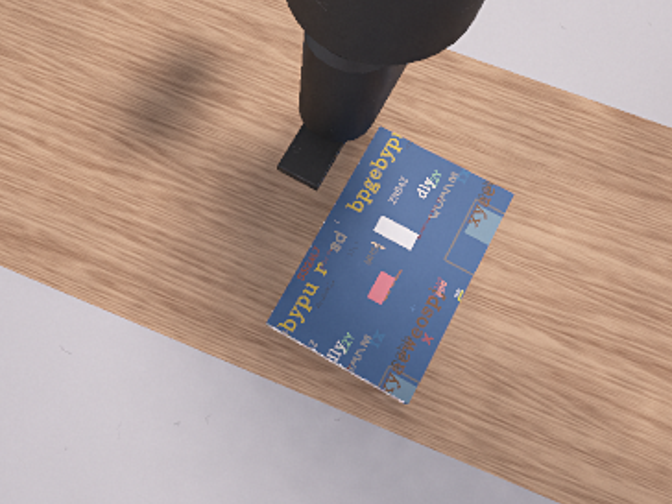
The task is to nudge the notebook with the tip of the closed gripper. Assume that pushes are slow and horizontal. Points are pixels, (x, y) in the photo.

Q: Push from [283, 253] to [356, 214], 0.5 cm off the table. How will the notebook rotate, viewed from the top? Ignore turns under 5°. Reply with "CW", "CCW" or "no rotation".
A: CW
